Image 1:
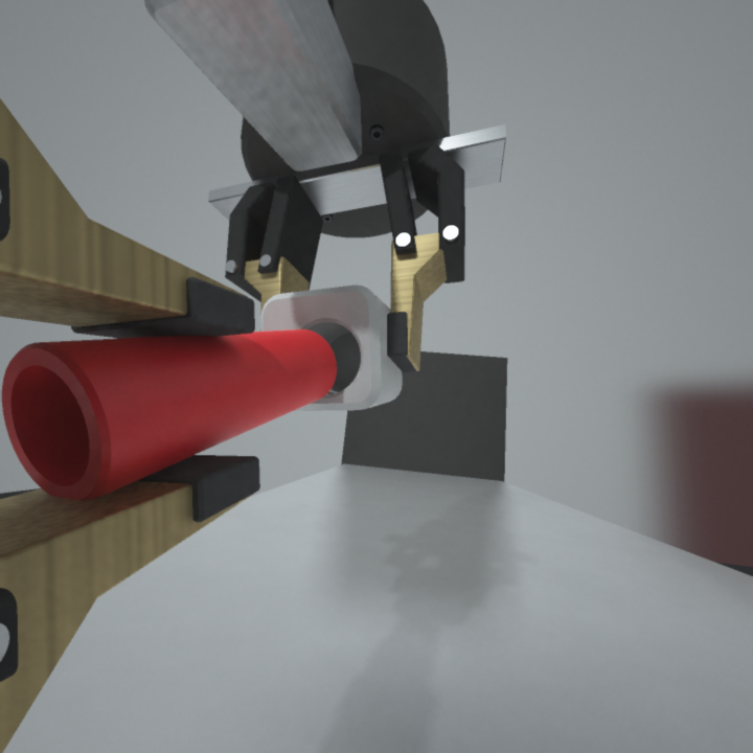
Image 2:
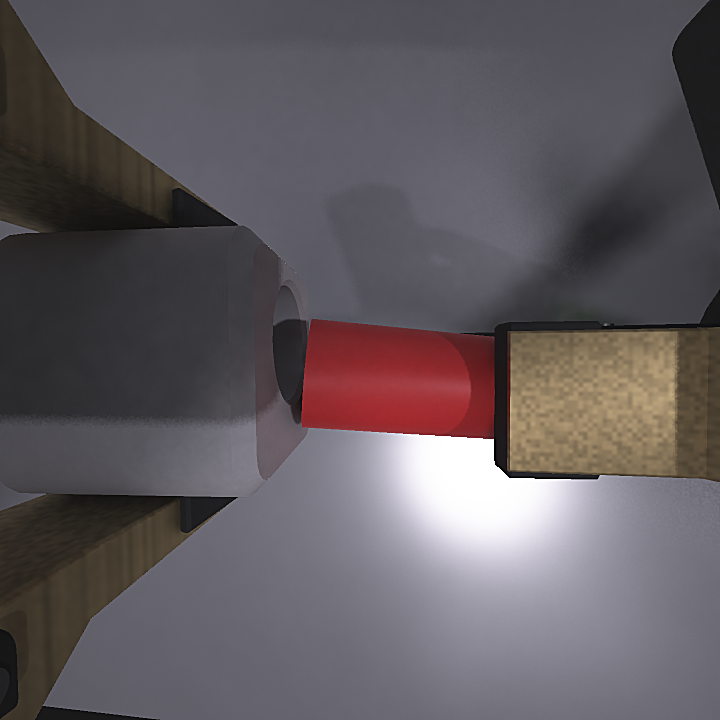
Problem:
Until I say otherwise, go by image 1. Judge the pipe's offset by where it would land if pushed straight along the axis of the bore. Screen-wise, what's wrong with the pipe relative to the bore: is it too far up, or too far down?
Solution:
It's too far down on the screen.
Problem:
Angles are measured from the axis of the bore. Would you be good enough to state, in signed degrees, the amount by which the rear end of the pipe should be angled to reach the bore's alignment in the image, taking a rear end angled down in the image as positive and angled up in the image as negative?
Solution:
-10.2°
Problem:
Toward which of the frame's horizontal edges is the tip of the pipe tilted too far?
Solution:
Toward the top edge
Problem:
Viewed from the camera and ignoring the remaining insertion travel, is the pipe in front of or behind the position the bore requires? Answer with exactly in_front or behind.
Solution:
behind
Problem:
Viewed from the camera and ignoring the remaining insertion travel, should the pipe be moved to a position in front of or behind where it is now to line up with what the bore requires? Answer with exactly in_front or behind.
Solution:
in_front
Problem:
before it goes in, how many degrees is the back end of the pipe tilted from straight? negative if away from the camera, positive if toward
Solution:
-4.2°
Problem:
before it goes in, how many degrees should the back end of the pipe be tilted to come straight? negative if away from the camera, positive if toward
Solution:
+4.2°
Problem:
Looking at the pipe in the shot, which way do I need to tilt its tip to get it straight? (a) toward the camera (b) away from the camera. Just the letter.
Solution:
b
